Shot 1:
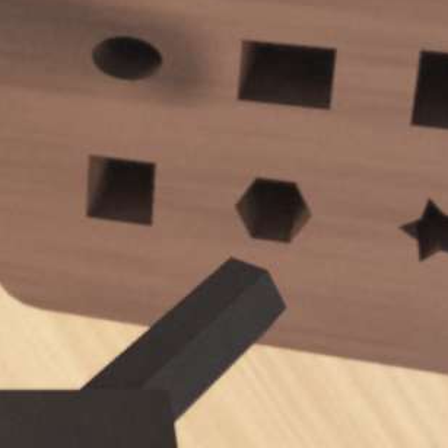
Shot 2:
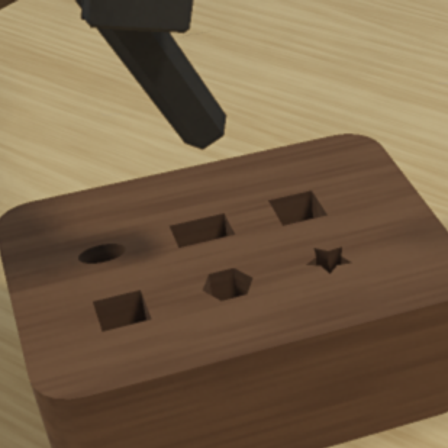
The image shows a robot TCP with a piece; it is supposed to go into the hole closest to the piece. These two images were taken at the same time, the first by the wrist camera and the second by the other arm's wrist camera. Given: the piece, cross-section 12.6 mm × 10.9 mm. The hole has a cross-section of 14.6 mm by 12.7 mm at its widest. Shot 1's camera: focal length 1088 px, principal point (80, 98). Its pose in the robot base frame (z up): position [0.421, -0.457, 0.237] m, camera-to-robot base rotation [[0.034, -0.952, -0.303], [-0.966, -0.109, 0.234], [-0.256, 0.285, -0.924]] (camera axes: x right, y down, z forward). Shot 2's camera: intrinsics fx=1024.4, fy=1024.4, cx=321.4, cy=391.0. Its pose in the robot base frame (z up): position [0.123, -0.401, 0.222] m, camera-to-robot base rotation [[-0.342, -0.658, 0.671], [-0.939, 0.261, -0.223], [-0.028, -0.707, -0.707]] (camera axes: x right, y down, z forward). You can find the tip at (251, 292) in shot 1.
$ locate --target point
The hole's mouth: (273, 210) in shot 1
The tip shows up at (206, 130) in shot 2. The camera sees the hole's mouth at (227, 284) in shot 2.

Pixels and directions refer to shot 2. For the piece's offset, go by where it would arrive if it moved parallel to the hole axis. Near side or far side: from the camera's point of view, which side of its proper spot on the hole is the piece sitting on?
Far side

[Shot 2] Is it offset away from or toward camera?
Away

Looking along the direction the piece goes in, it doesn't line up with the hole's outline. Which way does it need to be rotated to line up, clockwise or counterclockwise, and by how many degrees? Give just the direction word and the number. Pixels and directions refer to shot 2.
clockwise 2

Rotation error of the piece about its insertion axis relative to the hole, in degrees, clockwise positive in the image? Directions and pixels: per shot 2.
-2

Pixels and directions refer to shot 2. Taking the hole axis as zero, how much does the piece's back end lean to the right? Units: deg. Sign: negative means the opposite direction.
-22

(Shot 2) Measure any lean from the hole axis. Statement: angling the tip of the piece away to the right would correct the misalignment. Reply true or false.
false

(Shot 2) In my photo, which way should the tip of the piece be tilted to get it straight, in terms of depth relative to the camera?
Toward the camera

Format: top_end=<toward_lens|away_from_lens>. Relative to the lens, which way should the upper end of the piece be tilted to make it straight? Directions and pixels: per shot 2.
top_end=away_from_lens
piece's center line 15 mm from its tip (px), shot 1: (194, 345)
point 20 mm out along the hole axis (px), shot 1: (262, 254)
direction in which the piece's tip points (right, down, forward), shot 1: [0.64, -0.38, 0.67]
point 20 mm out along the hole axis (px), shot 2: (220, 224)
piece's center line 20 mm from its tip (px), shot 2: (167, 77)
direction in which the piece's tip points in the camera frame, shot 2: [0.36, 0.41, 0.84]
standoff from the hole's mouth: 44.5 mm
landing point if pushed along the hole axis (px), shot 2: (223, 272)
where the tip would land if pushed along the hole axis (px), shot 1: (277, 185)

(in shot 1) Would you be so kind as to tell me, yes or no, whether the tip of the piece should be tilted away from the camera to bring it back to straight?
Yes

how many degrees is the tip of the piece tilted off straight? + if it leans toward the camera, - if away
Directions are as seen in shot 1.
+14°
